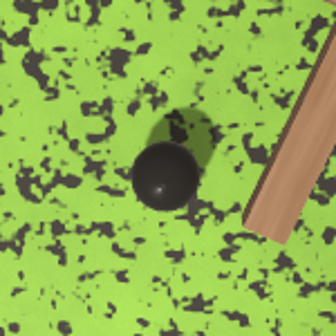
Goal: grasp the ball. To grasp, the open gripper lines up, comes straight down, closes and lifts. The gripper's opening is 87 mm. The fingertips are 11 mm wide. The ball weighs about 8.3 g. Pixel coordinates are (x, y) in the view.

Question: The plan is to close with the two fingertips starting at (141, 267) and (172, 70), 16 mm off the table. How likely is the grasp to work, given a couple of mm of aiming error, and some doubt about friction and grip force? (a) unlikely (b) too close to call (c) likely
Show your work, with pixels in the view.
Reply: Way in: clear.
The fingers overlap it by 13 mm from their tips.
Width at the pads: 29 mm
Once gripped, the pads press on it about 10° from head-on.
Weight: about 8.3 g
Center of mass: (165, 176), 4 mm horizontally from the middle of where it's gripped
The pads can hold that.
Answer: c
